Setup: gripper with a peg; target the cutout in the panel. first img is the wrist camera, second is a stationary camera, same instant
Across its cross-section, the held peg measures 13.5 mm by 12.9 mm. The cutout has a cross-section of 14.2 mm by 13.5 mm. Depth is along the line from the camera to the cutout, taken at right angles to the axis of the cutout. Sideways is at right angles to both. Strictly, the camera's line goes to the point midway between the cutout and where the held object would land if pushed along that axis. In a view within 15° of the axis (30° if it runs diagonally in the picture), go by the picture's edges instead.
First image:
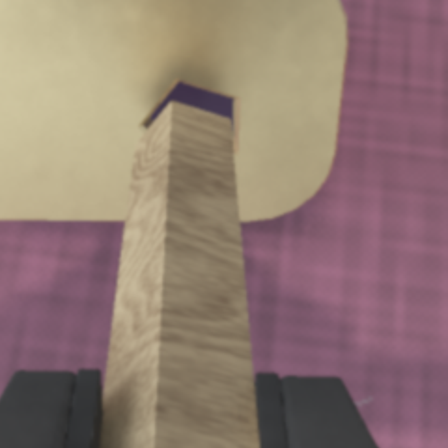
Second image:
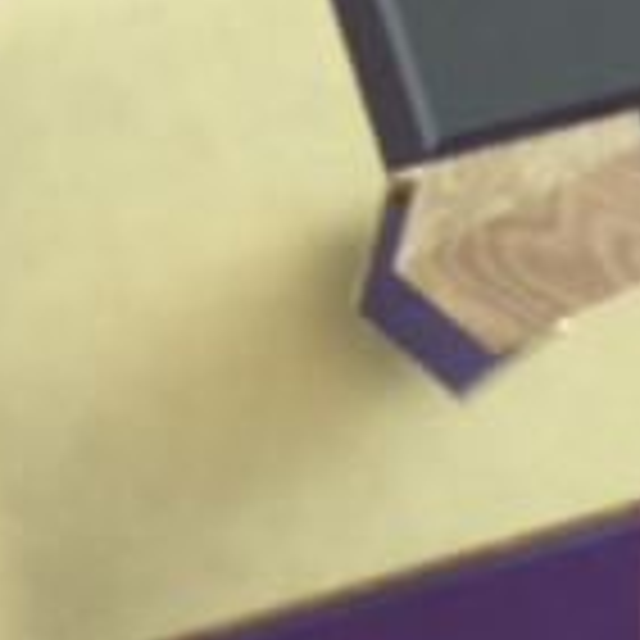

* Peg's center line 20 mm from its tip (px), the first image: (186, 227)
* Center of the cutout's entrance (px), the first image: (193, 127)
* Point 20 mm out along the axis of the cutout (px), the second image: (599, 211)
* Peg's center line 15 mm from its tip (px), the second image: (591, 192)
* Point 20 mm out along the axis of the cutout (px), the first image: (195, 203)
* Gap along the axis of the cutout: 6.8 mm
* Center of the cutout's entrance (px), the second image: (459, 281)
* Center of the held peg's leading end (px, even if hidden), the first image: (187, 143)
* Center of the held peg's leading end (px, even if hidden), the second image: (486, 245)
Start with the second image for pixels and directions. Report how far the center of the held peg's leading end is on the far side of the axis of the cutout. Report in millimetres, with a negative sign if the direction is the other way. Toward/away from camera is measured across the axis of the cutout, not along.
-0.8
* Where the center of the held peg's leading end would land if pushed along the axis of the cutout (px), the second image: (440, 268)
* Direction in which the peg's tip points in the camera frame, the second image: [-0.33, 0.29, 0.90]
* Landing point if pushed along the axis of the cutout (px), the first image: (187, 120)
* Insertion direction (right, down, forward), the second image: [-0.34, 0.29, 0.89]
